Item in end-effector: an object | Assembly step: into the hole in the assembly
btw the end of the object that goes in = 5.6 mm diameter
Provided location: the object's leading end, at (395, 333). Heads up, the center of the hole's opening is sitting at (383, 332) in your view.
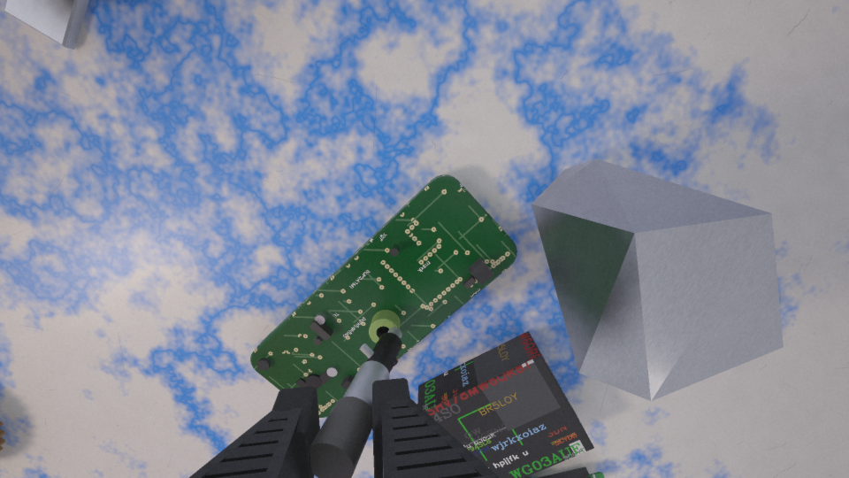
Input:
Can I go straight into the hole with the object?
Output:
Not yet. Swing the object's rear end 10° to the right and 3° nearer to the camera, pivoting on its leading end. Shift the object 4.6 mm to the left and 1.6 mm further from the camera. Then guide it straight in.
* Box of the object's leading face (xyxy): [388, 326, 402, 339]
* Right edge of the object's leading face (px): (402, 335)
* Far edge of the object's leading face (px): (394, 338)
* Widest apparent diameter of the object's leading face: 14 px
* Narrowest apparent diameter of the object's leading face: 12 px
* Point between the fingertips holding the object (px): (346, 410)
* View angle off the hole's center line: 32°
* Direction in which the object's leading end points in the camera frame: [0.19, -0.28, 0.94]
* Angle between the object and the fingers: 20°
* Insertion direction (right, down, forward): [0.01, -0.27, 0.96]
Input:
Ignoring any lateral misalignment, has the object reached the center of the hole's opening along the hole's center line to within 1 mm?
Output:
Yes
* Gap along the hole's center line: 1.0 mm
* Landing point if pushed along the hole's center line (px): (395, 331)
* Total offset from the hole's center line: 4.9 mm
